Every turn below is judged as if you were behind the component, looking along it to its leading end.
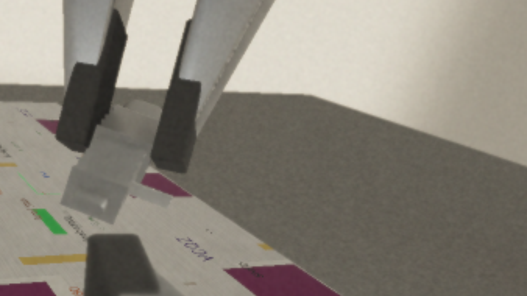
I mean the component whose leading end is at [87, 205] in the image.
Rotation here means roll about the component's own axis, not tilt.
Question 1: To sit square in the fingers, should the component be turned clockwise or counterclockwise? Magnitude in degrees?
clockwise, 10 degrees
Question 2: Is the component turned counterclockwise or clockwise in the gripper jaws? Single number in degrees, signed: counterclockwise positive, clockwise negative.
10
